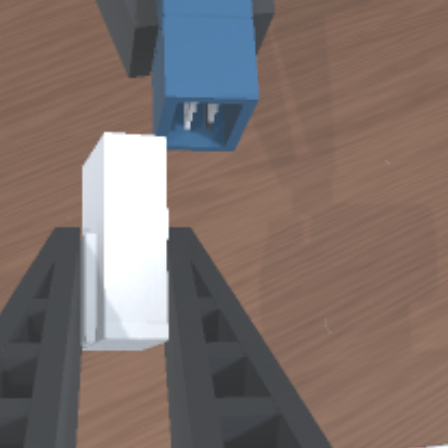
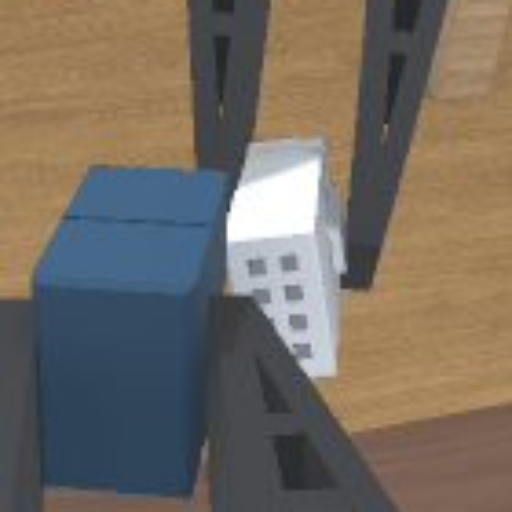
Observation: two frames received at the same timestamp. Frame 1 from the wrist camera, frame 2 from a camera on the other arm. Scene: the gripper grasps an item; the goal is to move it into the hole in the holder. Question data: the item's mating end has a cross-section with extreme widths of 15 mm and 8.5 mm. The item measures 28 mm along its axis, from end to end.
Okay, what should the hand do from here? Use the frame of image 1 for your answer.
Swing the item's tail end 2 degrees towards the camera, pivoting on its tip. Turn it 11 degrees counterclockwise, as seen from its tail end. Move the item 11.5 mm right and 3.6 mm towards the camera. Then guide it straight in.
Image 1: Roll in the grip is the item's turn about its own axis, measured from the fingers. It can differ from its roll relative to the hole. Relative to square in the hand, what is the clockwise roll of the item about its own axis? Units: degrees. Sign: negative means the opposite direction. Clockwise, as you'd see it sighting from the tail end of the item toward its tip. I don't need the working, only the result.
14
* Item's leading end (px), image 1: (121, 151)
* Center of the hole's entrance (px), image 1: (202, 126)
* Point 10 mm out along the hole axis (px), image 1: (205, 194)
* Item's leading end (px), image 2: (280, 309)
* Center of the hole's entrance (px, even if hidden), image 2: (159, 264)
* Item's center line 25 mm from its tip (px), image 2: (293, 217)
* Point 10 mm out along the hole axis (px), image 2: (174, 222)
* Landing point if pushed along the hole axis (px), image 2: (278, 319)
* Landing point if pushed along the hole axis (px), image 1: (121, 137)
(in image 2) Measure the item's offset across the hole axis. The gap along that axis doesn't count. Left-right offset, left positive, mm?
-11.8 mm
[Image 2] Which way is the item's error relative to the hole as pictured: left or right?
Right
